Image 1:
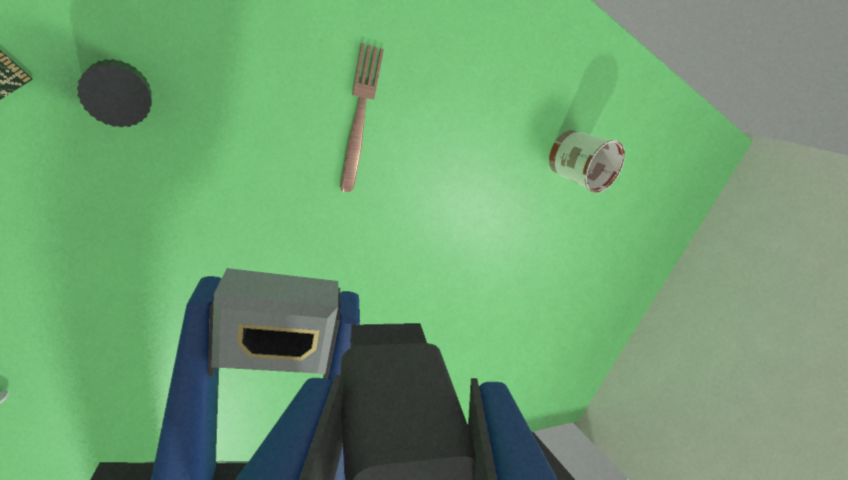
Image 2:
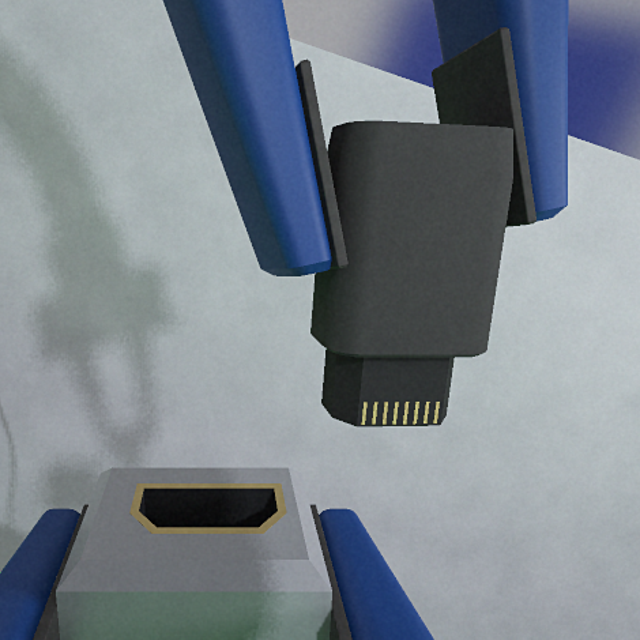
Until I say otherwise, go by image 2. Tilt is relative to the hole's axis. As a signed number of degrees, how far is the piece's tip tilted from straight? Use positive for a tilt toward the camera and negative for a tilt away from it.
+3°
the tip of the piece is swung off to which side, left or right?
left
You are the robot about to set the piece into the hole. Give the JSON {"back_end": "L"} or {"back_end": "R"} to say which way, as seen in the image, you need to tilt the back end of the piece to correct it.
{"back_end": "L"}
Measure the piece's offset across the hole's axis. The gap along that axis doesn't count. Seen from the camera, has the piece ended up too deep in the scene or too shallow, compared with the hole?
Too deep
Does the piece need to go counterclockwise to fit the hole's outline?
No
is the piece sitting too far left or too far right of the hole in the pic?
too far right
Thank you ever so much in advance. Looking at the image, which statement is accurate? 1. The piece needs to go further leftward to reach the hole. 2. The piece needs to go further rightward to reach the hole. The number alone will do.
1
